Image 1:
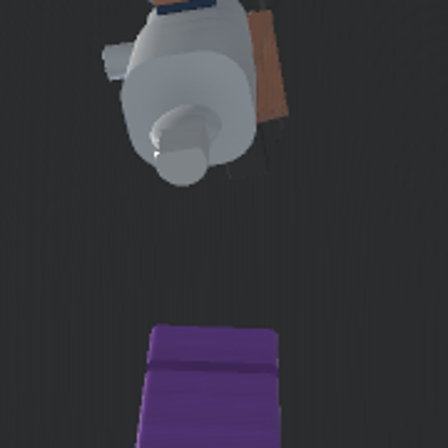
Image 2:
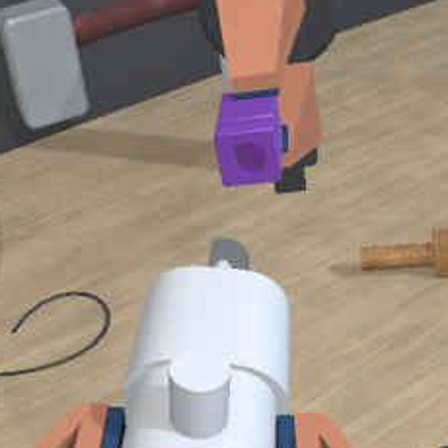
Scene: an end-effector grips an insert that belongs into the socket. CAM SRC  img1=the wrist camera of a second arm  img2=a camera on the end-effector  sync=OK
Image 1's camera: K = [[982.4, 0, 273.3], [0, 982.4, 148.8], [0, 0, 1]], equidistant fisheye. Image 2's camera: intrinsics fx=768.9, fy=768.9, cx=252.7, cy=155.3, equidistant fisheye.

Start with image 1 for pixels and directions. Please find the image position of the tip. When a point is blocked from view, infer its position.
[181, 163]
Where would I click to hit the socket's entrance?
[213, 372]
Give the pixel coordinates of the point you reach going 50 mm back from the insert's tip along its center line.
[197, 53]
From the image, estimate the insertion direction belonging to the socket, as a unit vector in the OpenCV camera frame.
[0.01, 0.47, -0.88]
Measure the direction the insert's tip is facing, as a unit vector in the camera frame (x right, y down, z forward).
[0.01, 0.47, -0.88]
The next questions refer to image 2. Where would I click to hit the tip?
[225, 257]
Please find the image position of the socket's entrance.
[247, 158]
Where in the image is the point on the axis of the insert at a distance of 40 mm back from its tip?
[206, 408]
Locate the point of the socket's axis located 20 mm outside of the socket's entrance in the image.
[243, 199]
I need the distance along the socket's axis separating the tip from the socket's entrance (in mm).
54.2 mm
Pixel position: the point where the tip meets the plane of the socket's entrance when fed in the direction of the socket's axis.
[241, 132]
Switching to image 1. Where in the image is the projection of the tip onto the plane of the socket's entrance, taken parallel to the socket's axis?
[153, 367]
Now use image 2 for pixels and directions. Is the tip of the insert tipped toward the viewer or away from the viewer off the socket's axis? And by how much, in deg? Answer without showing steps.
0 degrees
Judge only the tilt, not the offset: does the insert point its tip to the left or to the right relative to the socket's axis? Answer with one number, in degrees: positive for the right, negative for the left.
0
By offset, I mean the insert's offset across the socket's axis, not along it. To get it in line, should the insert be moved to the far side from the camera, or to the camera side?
To the far side from the camera, 7.4 mm.
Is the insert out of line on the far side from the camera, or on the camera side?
On the camera side, 7.4 mm.
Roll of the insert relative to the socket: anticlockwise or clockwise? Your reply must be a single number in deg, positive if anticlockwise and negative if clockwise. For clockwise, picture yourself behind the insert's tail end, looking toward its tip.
-12
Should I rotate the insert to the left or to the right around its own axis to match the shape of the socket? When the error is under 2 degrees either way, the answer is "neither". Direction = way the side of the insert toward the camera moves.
Left
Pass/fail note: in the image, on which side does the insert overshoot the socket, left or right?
Left
